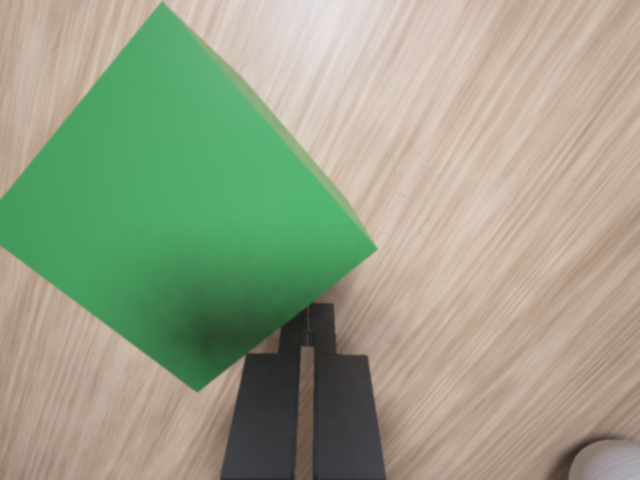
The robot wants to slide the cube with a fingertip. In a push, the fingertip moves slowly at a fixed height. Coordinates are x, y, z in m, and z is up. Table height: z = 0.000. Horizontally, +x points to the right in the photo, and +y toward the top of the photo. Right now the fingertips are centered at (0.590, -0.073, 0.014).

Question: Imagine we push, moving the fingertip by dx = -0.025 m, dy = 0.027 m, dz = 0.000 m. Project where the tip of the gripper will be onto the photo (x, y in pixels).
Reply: (247, 254)

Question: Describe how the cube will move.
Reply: It slides, and turns clockwise by about 25° (seen from above).

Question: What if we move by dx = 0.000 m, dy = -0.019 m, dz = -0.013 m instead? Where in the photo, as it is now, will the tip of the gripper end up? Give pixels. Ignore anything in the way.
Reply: (309, 328)
